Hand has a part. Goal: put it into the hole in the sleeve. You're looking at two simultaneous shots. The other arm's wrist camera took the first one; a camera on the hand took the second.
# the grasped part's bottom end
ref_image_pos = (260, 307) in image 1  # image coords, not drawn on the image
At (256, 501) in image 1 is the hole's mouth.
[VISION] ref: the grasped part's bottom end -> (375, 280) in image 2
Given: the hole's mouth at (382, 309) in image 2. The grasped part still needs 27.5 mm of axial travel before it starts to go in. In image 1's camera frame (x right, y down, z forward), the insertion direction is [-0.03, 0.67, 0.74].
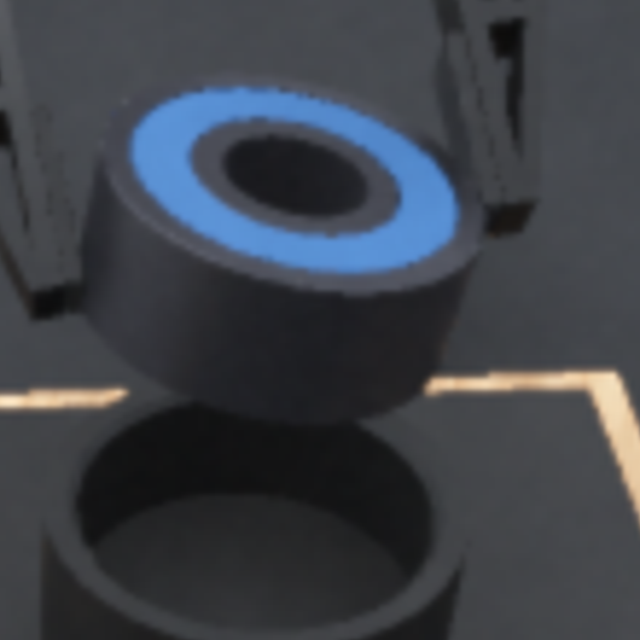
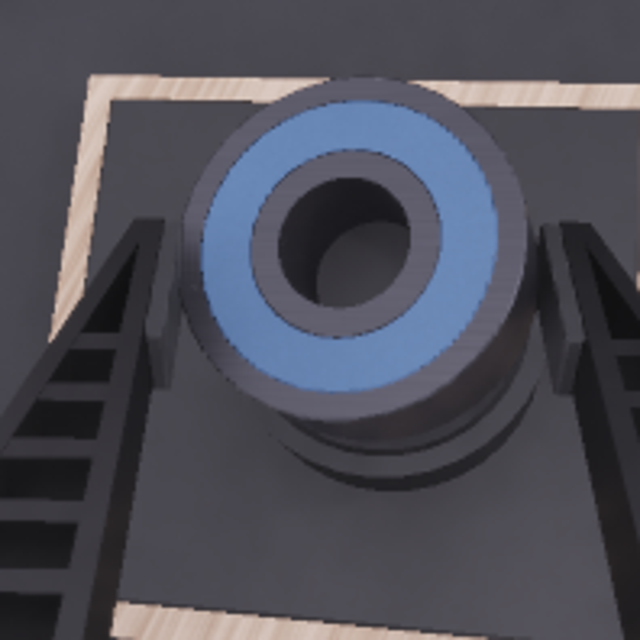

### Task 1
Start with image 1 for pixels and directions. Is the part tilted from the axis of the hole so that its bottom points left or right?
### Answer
left
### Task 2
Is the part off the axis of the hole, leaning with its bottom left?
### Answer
yes
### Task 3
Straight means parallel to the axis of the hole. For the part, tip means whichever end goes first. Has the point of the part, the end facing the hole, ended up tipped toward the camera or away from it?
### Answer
Toward the camera
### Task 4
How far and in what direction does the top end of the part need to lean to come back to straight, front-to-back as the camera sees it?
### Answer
3° toward the camera
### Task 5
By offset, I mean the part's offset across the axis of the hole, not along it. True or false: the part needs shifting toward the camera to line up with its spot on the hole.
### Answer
True
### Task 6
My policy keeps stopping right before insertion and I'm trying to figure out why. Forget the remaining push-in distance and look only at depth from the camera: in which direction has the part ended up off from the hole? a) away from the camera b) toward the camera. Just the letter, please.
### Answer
a
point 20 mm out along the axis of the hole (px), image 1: (269, 374)
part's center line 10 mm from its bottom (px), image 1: (279, 235)
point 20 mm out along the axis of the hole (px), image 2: (372, 274)
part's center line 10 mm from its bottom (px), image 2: (358, 259)
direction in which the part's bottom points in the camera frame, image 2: [0.30, 0.25, 0.92]
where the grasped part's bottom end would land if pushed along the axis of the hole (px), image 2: (388, 327)
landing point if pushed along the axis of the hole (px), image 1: (243, 487)
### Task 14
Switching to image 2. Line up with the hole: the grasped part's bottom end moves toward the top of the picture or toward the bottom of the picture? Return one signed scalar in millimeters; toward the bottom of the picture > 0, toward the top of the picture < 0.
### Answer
-3
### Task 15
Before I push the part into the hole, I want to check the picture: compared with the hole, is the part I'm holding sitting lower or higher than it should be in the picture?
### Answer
lower
